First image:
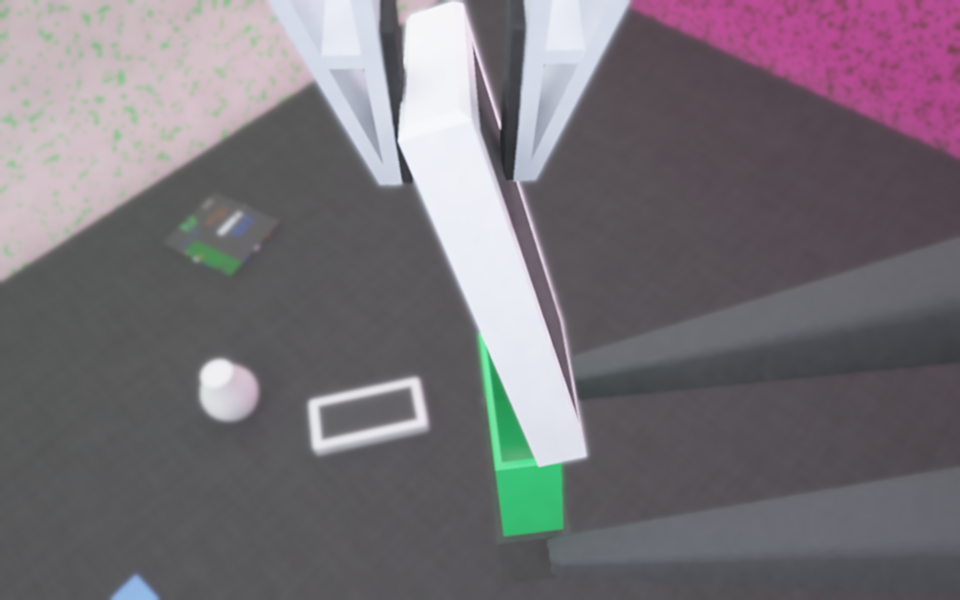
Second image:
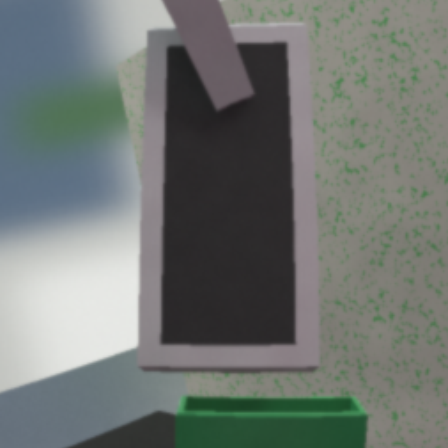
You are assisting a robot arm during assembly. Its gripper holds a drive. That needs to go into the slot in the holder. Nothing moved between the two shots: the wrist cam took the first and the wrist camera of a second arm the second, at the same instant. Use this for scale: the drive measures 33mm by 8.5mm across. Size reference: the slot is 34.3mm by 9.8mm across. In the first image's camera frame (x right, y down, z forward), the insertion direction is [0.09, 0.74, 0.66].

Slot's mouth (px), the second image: (271, 405)
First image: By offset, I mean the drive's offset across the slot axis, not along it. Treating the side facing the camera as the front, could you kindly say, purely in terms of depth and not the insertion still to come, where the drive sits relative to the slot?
In front of it
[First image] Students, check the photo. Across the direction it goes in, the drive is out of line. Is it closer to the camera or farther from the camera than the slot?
Closer
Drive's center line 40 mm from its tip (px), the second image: (229, 163)
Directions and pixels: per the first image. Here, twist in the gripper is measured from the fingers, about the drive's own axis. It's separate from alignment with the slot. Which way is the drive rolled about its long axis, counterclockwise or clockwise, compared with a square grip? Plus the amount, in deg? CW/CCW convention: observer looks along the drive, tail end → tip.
0°
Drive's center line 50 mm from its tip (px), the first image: (476, 178)
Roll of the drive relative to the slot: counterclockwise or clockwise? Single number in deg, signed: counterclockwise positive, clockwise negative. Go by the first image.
-3
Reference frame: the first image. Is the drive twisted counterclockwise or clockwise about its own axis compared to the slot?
Clockwise
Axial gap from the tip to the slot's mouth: 8 mm
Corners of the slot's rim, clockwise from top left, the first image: (484, 335), (528, 329), (553, 456), (501, 462)
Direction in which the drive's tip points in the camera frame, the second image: [-0.01, 0.97, -0.23]
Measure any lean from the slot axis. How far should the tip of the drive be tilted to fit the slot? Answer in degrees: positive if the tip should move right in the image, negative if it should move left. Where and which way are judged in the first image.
-12°
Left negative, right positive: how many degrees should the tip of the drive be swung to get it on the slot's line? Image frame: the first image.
-12°
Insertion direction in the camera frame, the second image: [-0.01, 1.00, -0.02]
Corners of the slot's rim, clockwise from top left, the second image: (186, 396), (351, 397), (360, 411), (182, 411)
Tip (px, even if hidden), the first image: (552, 390)
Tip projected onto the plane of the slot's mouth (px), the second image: (228, 414)
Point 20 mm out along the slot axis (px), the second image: (274, 306)
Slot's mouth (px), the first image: (516, 390)
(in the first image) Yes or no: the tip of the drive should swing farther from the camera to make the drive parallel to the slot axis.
No
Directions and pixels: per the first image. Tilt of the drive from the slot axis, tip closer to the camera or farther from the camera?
Farther
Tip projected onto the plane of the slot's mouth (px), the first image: (553, 419)
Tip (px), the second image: (229, 372)
